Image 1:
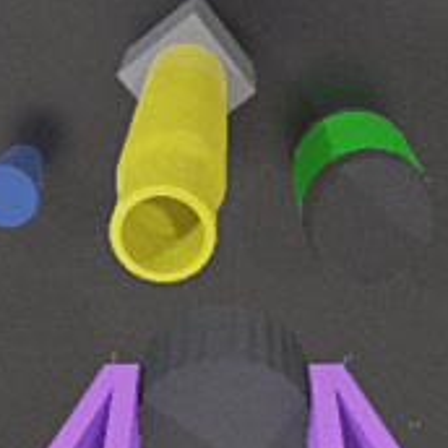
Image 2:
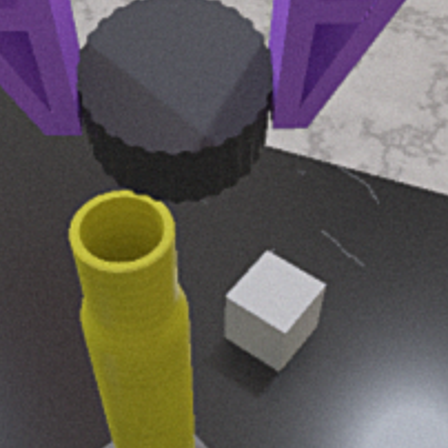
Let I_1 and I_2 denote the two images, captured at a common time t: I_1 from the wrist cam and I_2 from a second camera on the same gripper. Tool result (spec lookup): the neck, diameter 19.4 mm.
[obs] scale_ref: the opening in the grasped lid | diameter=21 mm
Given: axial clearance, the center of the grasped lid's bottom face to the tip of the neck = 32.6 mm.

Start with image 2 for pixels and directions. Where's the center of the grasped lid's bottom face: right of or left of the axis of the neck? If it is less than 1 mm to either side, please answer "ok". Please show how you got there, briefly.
Leading end at (177, 125), neck at (121, 229)
Gap along the axis ≈ 32.6 mm
Pushed straight on, it lands at (184, 263)
Its miss has a component of 58.9 px right
Scale that way ≈ 5.49 px/mm
Offset = 58.9 / 5.49 = 10.7 mm
Answer: Right
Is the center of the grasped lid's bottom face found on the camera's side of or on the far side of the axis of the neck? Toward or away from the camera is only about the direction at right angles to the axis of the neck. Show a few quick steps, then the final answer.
Image 2: leading end at (177, 125), neck at (121, 229)
Image 1: leading end at (224, 368), neck at (162, 235)
Let g be the gap along the axis, d the offset away from image 2's camera, and s the offset to the right in image 2
s ≈ 10.7 mm
In image 2 it looks 13.4 mm out along the axis: 0.65 g + 0.76 d - 0.04 s = 13.4
In image 1 it looks 19.2 mm out along the axis: 0.41 g - 0.88 d - 0.23 s = 19.2
Solving: g = 32.4 mm, d = -9.5 mm
Answer: Camera's side
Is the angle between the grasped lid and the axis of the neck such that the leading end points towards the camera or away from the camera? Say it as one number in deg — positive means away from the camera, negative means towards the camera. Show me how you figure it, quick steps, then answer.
Leading end at (177, 125)
10 mm back along its center line: (175, 78)
If it were straight, that would be at (174, 67)
The difference has a component of 9.4 px towards the camera
At about 5.11 px/mm, that's 9.4 / 5.11 = 1.8 mm
Its tail end leans asin(1.8 / 10) = 10° that way, so its leading end points away from the camera
Answer: 10
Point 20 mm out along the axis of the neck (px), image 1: (155, 284)
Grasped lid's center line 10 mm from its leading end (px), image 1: (224, 415)
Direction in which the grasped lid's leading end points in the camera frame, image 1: [0.00, -0.60, 0.80]
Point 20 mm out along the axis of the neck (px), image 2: (109, 149)
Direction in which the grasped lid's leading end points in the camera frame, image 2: [-0.01, 0.35, 0.94]
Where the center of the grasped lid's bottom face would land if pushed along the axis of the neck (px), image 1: (224, 276)
